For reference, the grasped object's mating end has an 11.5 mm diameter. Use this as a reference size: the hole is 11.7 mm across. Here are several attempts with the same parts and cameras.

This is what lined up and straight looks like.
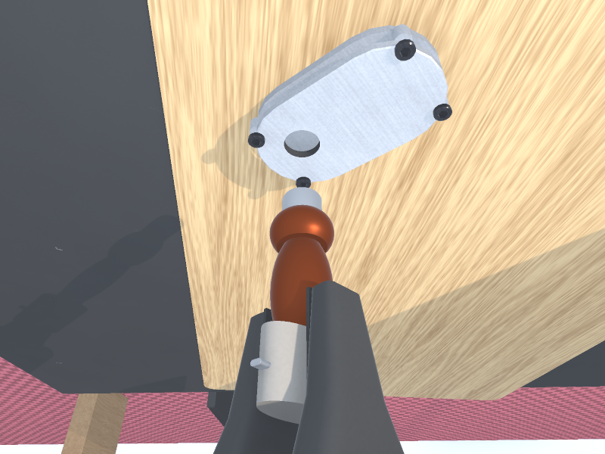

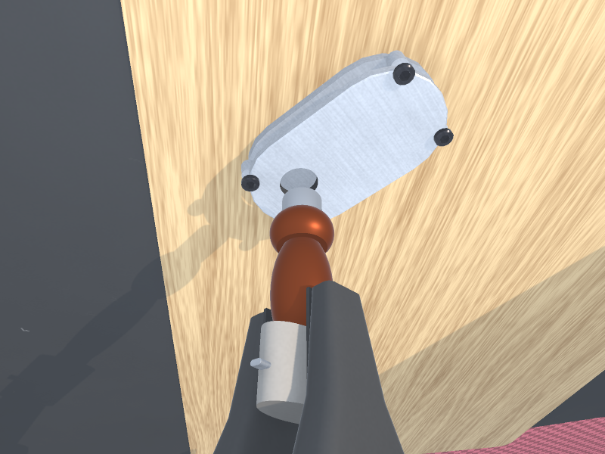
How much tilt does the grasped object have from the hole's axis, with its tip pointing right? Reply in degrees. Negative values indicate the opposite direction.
7.8
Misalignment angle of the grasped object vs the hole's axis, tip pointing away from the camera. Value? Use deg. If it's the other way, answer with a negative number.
-6.8
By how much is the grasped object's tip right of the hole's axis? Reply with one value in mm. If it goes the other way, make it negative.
0
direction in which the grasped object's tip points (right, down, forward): [0.00, -0.80, 0.60]
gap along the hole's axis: 7 mm

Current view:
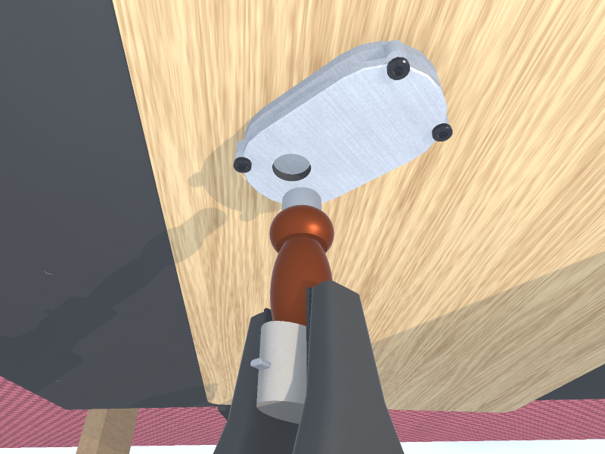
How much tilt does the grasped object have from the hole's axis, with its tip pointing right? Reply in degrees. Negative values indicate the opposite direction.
-0.1
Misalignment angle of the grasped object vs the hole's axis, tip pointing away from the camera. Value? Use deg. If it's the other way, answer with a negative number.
0.0
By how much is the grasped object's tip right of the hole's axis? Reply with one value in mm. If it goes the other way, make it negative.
3
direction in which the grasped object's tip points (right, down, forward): [0.00, -0.80, 0.60]
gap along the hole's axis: 11 mm

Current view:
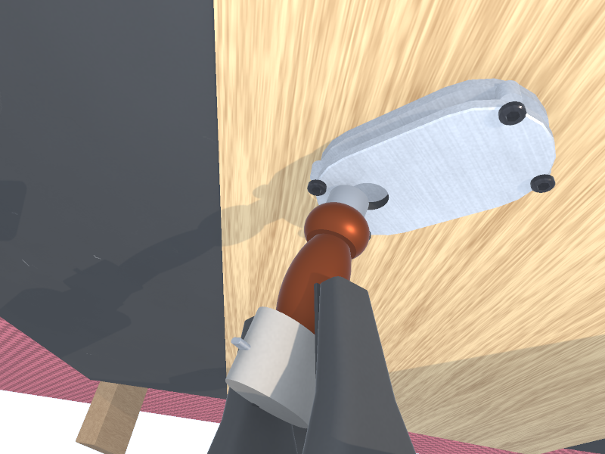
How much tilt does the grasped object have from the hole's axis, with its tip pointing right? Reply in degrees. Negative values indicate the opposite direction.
11.9
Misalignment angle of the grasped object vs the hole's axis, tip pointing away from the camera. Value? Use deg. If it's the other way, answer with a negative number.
-0.7
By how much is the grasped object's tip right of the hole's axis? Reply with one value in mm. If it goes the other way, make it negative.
-5
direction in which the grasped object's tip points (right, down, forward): [0.35, -0.77, 0.54]
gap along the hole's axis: 1 mm

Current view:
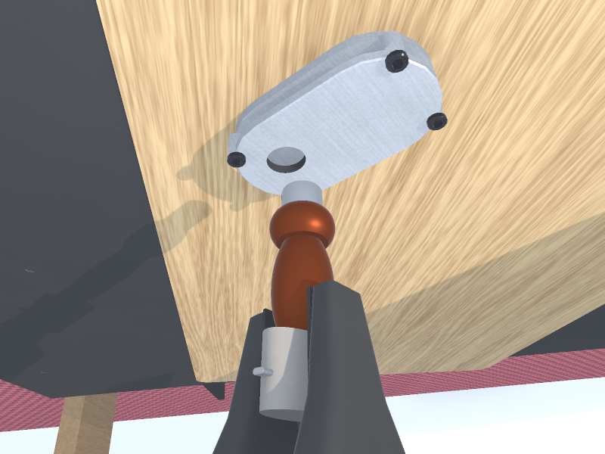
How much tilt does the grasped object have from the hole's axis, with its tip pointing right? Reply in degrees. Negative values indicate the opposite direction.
4.1
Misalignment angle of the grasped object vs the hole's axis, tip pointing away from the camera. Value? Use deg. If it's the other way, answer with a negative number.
-1.2
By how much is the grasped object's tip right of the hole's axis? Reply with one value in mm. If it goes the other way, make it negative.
4
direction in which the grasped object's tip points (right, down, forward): [-0.01, -0.85, 0.52]
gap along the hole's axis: 12 mm

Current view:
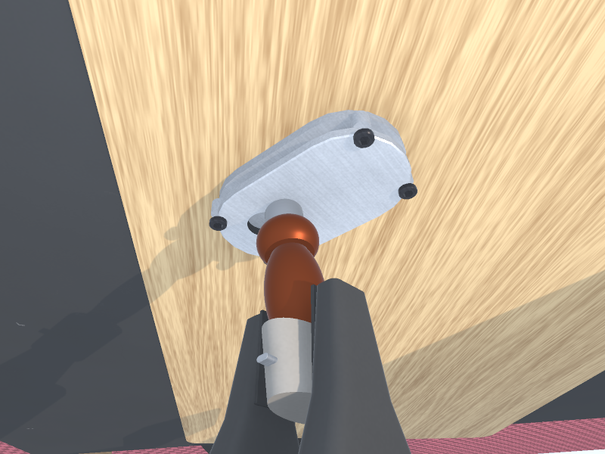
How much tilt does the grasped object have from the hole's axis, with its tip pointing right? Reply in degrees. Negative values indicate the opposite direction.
-4.5
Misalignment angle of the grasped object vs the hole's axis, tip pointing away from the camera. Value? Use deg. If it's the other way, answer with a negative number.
4.4
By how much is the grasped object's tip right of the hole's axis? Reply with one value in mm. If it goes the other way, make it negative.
5
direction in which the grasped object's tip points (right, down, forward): [-0.13, -0.72, 0.69]
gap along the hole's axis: 1 mm

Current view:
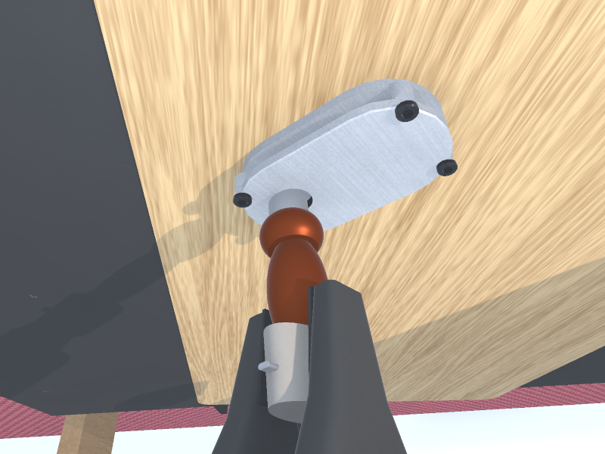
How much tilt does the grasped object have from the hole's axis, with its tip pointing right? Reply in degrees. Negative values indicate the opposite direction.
-3.6
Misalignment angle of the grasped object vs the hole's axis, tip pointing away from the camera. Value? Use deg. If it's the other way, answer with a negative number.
3.9
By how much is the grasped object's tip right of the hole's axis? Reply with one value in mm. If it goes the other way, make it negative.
-2
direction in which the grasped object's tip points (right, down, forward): [-0.11, -0.78, 0.61]
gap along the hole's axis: 1 mm

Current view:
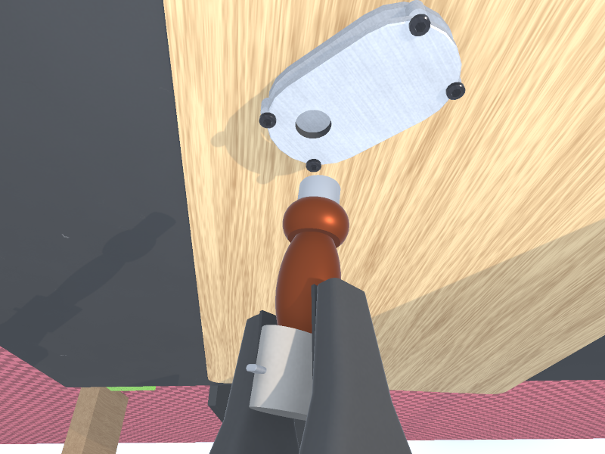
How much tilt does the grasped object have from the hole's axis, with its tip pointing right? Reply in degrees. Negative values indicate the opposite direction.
7.0
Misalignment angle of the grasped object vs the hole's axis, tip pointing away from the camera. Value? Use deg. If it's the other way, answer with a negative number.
-8.7
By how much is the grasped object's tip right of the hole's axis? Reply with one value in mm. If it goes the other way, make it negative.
2
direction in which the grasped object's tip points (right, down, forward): [0.12, -0.88, 0.46]
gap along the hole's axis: 29 mm
